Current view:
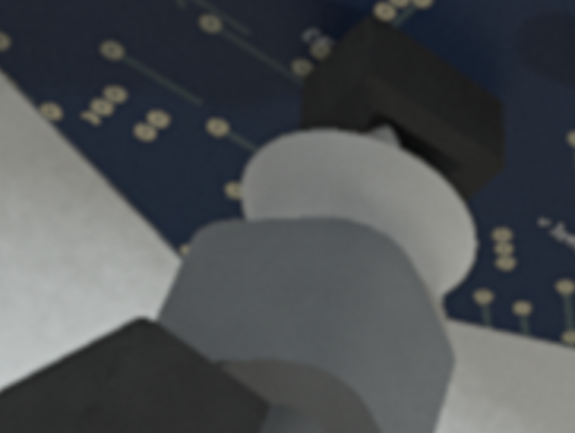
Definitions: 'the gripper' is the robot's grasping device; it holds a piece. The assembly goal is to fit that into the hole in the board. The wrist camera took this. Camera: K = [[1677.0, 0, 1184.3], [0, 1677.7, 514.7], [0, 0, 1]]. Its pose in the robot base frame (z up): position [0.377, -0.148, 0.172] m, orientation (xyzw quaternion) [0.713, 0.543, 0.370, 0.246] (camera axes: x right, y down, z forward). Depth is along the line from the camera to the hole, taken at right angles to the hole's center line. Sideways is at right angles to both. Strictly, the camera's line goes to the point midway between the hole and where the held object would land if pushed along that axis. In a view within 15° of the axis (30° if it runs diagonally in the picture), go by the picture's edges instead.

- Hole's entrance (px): x=404, y=153

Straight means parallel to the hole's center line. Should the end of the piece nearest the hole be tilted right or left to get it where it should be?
left

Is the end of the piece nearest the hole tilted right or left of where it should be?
right

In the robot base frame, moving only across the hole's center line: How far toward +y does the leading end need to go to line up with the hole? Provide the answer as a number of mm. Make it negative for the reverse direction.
0.2
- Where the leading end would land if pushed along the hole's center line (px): x=384, y=129
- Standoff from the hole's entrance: 3.8 mm
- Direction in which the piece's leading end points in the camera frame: [-0.07, -0.77, 0.64]

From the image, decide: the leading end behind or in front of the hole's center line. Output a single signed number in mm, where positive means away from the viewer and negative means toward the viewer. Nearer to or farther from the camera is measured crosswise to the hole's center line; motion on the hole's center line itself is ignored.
-2.1
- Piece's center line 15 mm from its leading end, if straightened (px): x=377, y=293
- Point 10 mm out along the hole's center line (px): x=401, y=236

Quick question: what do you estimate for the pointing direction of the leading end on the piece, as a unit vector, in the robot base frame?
[0.04, 0.19, -0.98]

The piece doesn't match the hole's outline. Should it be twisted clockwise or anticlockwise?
anticlockwise

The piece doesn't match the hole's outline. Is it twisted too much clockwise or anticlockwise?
clockwise

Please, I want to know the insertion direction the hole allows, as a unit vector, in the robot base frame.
[0.00, 0.00, -1.00]

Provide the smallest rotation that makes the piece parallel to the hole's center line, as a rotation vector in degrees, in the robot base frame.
[-11, 3, 0]
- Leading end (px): x=383, y=160
